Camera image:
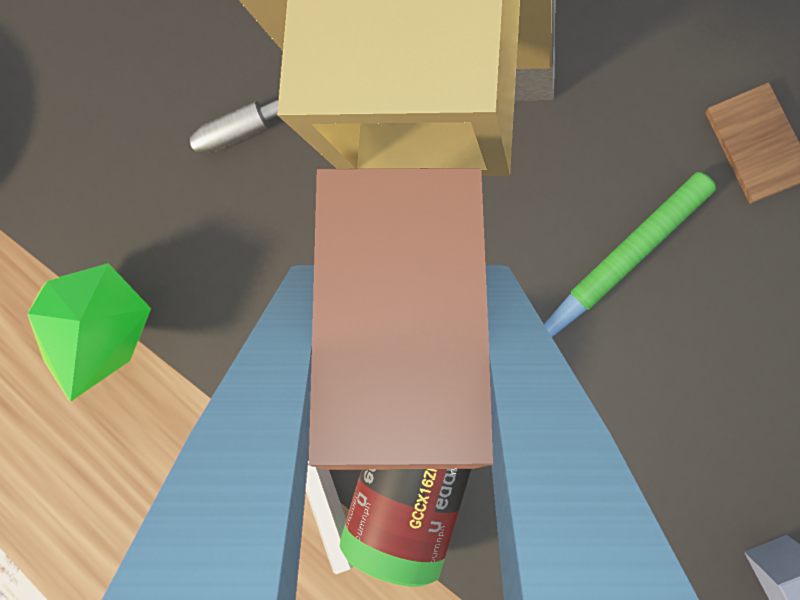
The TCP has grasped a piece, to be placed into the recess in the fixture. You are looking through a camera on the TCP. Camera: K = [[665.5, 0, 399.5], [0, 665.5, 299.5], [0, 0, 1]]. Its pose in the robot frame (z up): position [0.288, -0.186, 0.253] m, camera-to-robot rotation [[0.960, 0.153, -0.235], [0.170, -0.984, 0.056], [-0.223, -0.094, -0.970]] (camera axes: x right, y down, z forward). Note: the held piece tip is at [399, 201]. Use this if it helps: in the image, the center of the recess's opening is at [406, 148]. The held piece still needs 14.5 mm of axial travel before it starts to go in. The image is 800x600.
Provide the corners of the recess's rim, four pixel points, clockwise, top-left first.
[311, 124], [470, 122], [487, 170], [356, 169]

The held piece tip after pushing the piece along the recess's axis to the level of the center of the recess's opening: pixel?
[403, 143]

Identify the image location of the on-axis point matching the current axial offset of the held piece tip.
[402, 205]

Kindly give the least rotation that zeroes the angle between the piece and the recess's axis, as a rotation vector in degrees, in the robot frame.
[9, 1, -7]

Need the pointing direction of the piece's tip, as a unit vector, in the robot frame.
[-0.22, 0.96, -0.16]

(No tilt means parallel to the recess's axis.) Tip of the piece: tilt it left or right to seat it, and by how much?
Right by 4°

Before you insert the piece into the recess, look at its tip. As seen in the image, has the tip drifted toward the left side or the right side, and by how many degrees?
The left side, 4 degrees

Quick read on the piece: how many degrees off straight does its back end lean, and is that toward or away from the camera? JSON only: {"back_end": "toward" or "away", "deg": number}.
{"back_end": "toward", "deg": 11}

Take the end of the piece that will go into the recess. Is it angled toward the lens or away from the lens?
Away from the lens

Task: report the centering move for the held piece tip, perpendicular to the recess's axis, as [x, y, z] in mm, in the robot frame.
[-0.2, 0.0, -4.3]

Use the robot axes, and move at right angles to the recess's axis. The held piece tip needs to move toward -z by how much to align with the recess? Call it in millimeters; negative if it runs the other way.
4.3

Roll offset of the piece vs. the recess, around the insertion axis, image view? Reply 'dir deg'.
cw 13

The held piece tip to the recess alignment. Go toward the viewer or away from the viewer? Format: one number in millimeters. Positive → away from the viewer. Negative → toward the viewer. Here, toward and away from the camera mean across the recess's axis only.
4.3

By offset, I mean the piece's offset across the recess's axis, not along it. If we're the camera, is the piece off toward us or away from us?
toward us
